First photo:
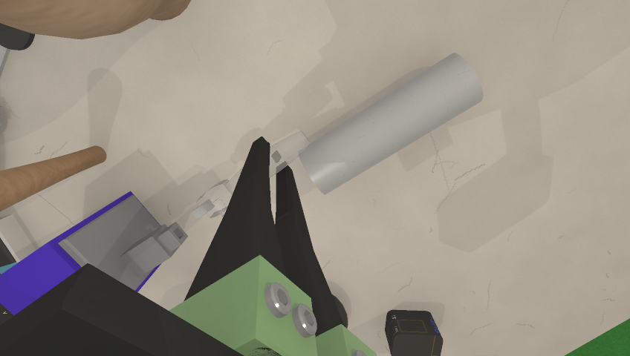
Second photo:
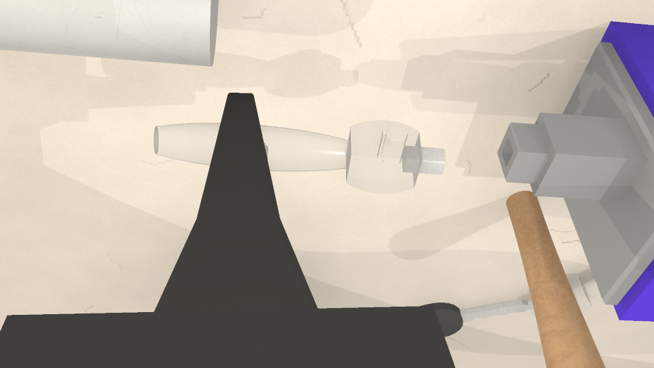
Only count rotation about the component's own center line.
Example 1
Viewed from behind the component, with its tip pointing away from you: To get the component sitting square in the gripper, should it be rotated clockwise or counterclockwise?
Counterclockwise
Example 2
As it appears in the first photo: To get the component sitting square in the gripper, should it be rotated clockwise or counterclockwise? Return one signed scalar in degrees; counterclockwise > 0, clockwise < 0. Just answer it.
+18
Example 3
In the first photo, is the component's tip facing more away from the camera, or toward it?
Away
